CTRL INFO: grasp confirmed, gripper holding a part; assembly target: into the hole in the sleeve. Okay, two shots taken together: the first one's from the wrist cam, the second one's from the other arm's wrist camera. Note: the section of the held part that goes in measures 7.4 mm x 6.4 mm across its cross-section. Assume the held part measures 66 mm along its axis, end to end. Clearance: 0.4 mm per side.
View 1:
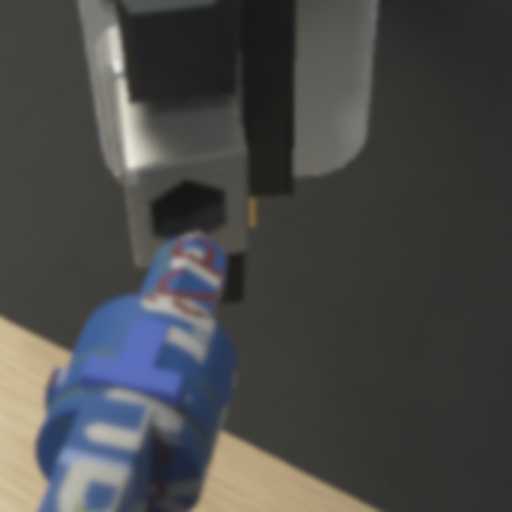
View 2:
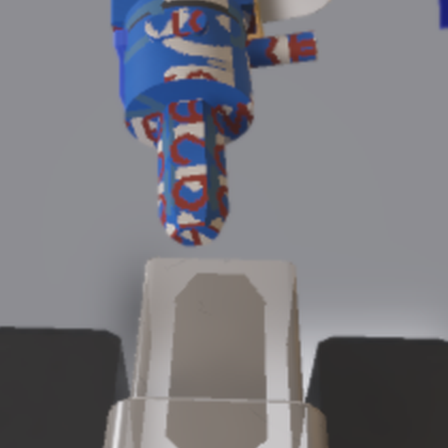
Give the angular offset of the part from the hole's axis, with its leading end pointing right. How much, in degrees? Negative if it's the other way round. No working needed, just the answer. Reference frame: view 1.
19
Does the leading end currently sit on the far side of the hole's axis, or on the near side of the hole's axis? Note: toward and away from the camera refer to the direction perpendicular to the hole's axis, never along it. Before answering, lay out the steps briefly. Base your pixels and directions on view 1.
View 1: leading end at [197, 252], hole at [188, 213]
View 2: leading end at [195, 236], hole at [220, 301]
Let g be the gap along the axis, d the offset away from view 1's camera, and s the offset to the right in view 1
s ≈ 0.2 mm
In view 1 it looks 3.7 mm out along the axis: 0.65 g + 0.76 d = 3.7
In view 2 it looks -2.7 mm across the axis (right is positive): 1.0 d - 0.06 s = -2.7
Solving: g = 8.8 mm, d = -2.7 mm
Final answer: near side
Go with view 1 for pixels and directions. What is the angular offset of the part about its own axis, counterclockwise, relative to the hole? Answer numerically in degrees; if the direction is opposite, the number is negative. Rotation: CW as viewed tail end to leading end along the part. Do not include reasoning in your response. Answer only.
-9
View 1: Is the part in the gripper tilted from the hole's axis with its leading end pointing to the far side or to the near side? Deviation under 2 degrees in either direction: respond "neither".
far side
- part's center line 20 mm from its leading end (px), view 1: [141, 401]
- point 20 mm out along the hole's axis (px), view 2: [223, 168]
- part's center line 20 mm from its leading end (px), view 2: [187, 80]
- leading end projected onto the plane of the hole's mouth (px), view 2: [191, 301]
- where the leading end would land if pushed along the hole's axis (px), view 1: [187, 192]
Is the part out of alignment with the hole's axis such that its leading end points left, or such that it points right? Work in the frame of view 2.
right
